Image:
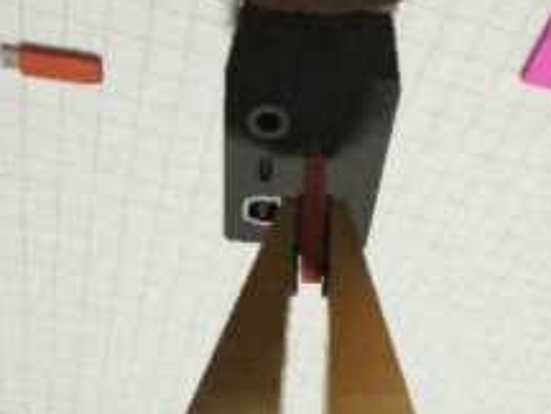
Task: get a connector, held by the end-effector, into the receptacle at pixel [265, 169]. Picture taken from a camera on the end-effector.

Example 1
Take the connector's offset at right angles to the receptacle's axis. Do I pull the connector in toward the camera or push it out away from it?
Push it out away from the camera, 9 mm.

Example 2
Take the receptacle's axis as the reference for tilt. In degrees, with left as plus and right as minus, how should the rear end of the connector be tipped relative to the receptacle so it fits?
+1.6°

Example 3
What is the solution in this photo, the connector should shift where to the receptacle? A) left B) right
A

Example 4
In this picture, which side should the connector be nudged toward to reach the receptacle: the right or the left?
It should be nudged toward the left.

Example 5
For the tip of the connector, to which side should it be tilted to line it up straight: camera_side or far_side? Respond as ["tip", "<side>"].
["tip", "far_side"]
